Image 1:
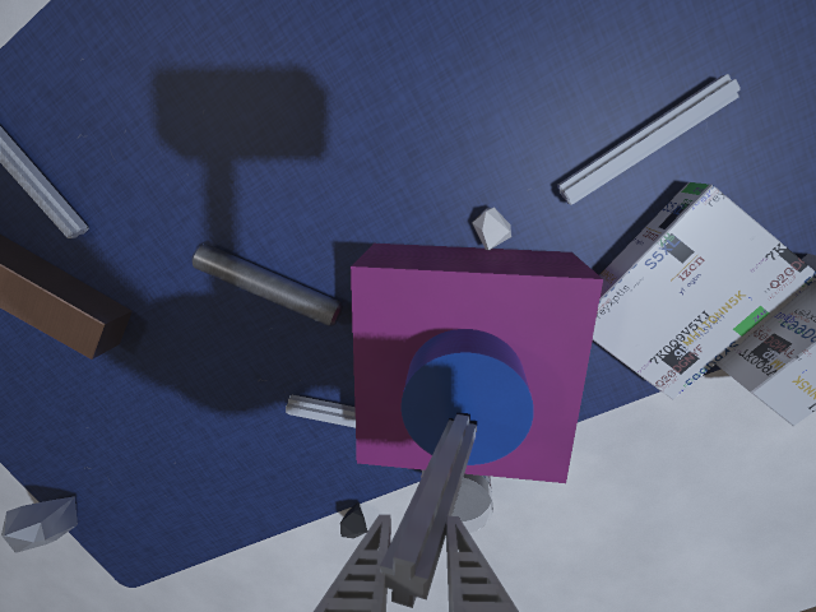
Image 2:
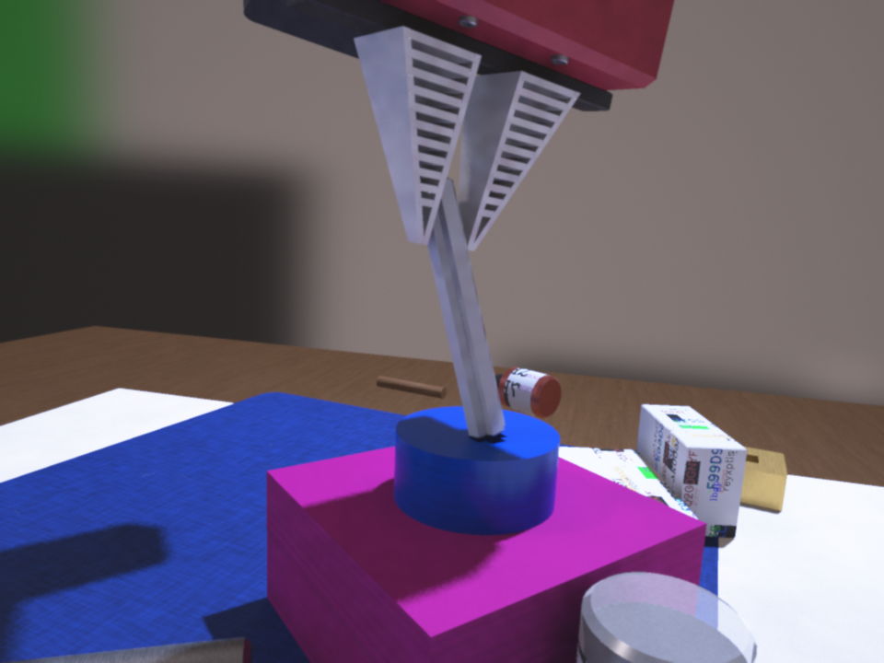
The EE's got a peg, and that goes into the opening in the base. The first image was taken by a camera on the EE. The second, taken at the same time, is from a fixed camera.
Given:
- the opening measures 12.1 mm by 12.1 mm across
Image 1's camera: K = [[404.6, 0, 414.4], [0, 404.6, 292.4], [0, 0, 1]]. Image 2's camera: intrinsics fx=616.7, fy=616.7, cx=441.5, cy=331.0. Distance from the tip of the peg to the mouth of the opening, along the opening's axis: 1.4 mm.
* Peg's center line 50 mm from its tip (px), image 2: [455, 282]
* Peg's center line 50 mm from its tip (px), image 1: [434, 499]
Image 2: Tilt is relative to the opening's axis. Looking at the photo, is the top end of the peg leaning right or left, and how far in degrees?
Left, 15°
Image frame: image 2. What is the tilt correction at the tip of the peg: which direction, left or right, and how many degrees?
Left, 15°
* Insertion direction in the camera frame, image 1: [0.11, -0.32, 0.94]
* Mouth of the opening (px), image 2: [487, 436]
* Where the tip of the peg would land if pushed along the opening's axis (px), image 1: [462, 425]
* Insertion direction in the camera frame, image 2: [-0.05, 0.98, 0.17]
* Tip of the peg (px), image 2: [487, 432]
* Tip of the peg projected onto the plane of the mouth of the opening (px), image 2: [487, 436]
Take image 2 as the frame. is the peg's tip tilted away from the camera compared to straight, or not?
no
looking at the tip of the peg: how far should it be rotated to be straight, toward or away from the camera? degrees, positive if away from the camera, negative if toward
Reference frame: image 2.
+2°
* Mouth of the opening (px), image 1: [462, 425]
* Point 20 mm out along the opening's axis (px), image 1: [462, 458]
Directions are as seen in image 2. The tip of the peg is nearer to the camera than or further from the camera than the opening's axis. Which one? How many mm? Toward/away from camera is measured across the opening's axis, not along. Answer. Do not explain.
0.0 mm
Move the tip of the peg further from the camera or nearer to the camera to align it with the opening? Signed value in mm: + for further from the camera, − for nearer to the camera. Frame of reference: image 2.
0.0
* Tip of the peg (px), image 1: [462, 427]
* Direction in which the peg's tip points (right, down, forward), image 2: [0.21, 0.97, 0.11]
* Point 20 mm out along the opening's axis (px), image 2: [491, 377]
